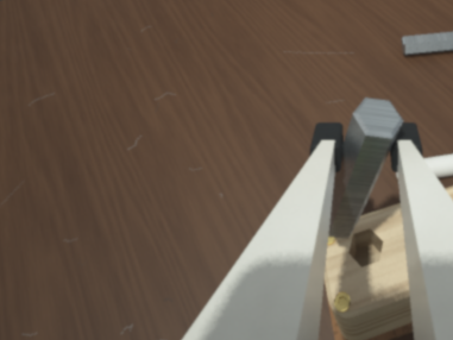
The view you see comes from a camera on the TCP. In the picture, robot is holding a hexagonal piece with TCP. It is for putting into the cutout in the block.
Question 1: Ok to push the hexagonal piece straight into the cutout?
Not yet. Swing the hexagonal piece's back end 16° left, pivoting on its tip. Turn it 16° counterclockwise, as seen from its back end. Shift the hexagonal piece 9.2 mm right and 3.4 mm towards the camera. Then push it straight in.
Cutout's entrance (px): [366, 247]
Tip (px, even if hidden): [338, 220]
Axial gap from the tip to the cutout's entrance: 25.0 mm
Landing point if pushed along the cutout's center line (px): [344, 244]
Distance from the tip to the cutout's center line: 9.8 mm
